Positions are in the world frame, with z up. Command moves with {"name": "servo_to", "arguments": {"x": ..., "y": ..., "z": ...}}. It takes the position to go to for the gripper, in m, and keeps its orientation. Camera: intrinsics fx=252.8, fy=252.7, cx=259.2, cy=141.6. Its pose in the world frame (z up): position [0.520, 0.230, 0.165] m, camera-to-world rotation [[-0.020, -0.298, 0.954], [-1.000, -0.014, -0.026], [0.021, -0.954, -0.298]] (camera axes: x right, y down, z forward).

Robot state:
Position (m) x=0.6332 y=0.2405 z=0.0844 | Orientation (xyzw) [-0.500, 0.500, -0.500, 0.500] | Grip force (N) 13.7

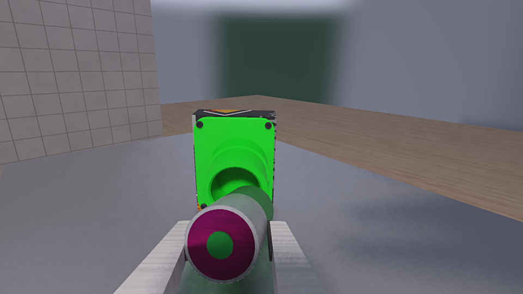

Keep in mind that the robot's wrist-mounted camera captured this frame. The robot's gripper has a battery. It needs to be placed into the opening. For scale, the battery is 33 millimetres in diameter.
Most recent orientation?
[-0.500, 0.500, -0.500, 0.500]
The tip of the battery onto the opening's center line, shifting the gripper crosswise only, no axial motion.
{"name": "servo_to", "arguments": {"x": 0.6332, "y": 0.2497, "z": 0.0948}}
